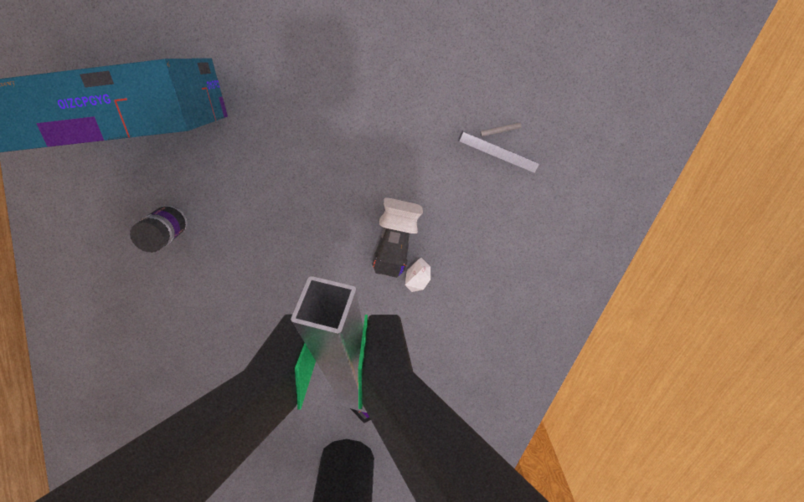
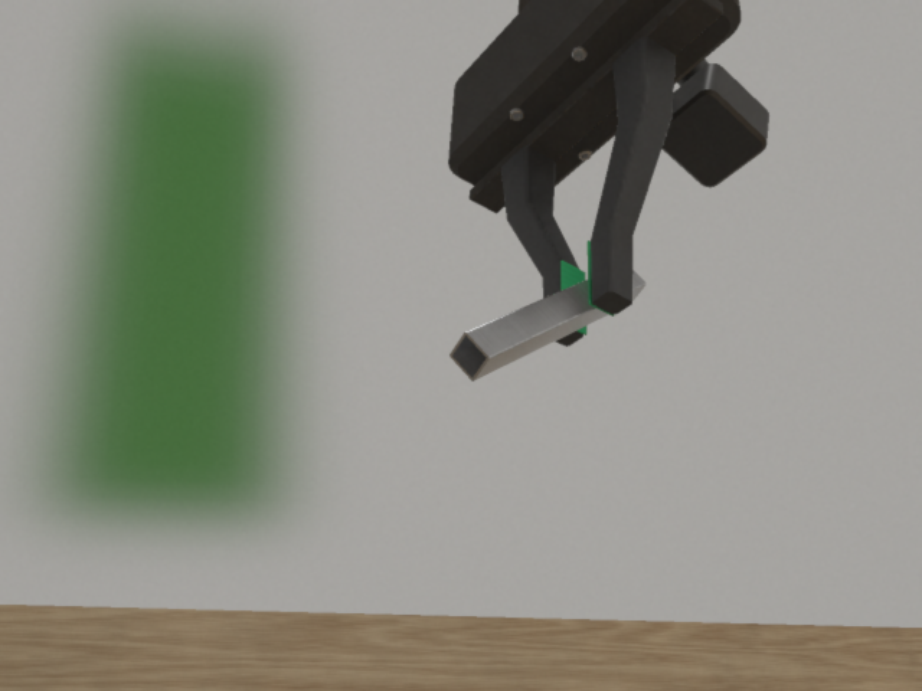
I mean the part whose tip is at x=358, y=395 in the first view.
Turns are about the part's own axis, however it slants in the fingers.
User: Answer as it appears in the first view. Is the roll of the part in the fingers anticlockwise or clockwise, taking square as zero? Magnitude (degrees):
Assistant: 15° clockwise
